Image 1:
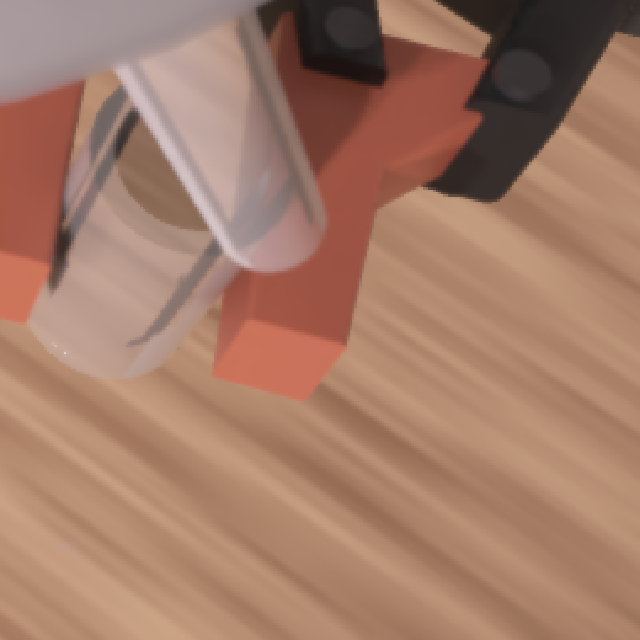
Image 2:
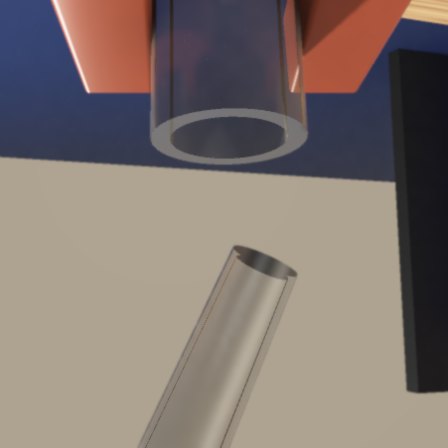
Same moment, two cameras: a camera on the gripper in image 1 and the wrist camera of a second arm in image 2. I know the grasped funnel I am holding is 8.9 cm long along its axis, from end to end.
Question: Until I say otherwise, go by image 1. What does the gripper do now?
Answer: Swing the grasped funnel's rear end 25° right and 4° down in the image, pivoting on its leading end. Shift the grasped funnel 1.7 mm left and 9.5 mm up in the image. Then slide it straight in.
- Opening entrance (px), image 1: (191, 158)
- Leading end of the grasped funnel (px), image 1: (270, 221)
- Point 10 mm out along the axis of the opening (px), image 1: (224, 107)
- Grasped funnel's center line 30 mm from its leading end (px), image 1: (178, 28)
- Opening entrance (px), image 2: (228, 139)
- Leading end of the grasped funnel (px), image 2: (265, 261)
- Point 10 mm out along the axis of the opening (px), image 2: (231, 232)
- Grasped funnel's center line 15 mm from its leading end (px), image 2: (208, 390)
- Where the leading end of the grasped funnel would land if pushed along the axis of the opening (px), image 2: (260, 165)
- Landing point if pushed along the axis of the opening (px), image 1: (230, 272)
